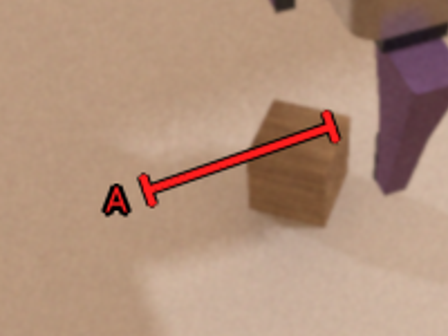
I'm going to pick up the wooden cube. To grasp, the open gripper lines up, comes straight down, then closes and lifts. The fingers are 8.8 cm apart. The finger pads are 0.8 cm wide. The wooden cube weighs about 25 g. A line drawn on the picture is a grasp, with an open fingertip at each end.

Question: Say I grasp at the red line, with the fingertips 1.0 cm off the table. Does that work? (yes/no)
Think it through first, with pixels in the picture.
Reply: Open fingertips: (147, 190) and (330, 126)
Way in: clear.
The fingers overlap it by 2.4 cm from their tips.
They meet a corner or a slope.
That's too steep for friction to hold.
Answer: no
